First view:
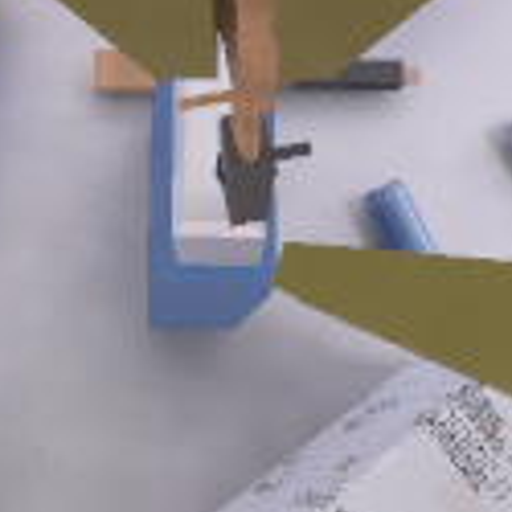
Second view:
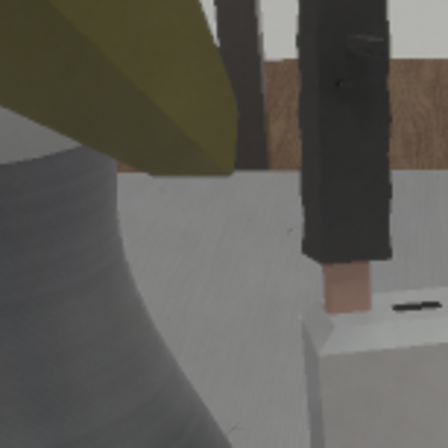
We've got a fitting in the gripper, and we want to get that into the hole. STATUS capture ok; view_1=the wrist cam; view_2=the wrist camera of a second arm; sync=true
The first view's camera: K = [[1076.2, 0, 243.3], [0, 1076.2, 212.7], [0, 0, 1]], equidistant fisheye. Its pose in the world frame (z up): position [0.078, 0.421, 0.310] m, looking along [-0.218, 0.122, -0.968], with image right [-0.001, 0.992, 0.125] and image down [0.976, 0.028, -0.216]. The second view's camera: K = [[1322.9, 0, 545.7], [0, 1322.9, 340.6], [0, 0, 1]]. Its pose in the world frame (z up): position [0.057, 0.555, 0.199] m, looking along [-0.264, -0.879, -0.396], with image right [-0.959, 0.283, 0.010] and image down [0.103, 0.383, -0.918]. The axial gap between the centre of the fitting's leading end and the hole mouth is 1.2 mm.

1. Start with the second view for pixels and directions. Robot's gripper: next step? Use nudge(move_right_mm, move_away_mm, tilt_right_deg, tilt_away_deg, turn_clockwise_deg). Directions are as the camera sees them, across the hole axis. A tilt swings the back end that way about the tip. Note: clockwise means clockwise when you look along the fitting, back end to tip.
nudge(6.5, 4.3, -3, -2, 11)
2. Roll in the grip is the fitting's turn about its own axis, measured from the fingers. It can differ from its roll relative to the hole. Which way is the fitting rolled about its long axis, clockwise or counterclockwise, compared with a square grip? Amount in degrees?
Unclear from this view: somewhere between 4.0° counterclockwise and 34.0° counterclockwise. I'd look again from closer, or from another side.
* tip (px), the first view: [245, 211]
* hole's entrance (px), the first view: [224, 167]
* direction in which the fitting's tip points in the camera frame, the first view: [0.00, 0.27, 0.96]
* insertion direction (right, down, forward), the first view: [-0.02, 0.22, 0.98]
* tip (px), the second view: [347, 310]
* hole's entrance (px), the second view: [416, 306]
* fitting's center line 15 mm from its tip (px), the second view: [344, 148]
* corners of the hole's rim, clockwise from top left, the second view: [389, 305], [438, 300], [444, 307], [394, 312]
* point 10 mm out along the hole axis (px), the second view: [411, 204]
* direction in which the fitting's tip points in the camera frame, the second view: [-0.02, 0.96, 0.27]
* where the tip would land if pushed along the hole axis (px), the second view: [348, 322]
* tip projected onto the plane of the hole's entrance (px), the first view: [245, 212]
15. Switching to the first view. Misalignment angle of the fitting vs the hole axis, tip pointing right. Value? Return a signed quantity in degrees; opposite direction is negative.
+1.1
